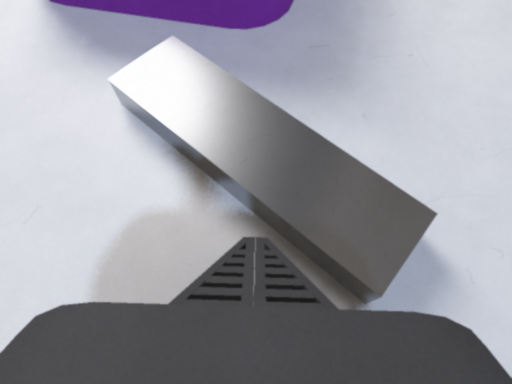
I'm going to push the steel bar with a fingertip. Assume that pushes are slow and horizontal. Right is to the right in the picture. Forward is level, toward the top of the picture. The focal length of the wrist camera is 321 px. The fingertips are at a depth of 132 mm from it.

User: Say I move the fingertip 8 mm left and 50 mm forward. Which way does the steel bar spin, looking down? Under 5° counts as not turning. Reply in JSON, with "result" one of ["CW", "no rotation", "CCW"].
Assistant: {"result": "no rotation"}

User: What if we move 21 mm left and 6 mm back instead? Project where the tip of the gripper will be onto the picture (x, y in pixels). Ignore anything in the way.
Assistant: [203, 270]

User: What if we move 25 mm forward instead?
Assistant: [254, 198]

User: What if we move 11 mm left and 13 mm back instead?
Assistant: [225, 286]
